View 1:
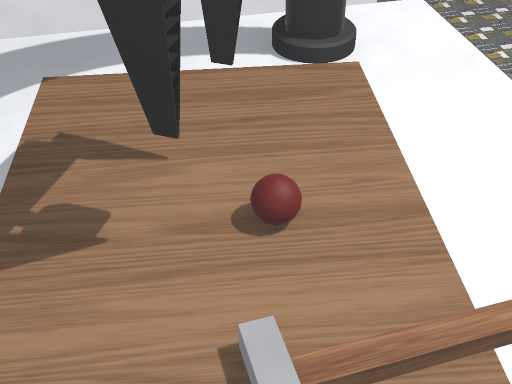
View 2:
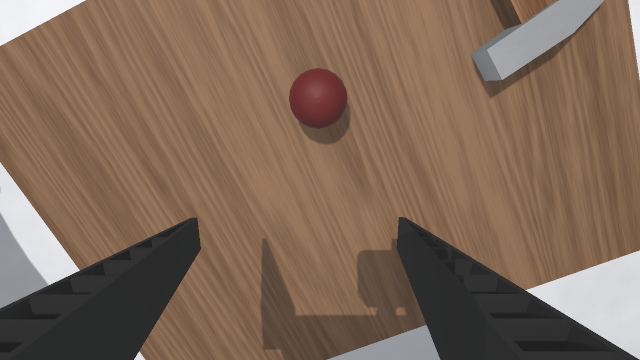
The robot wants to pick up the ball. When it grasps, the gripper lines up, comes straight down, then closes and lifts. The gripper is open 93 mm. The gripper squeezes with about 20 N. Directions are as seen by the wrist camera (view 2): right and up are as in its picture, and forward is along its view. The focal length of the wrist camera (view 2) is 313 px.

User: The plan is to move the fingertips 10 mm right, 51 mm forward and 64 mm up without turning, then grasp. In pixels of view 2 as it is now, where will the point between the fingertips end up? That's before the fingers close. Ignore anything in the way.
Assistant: (319, 117)

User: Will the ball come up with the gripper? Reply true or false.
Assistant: true
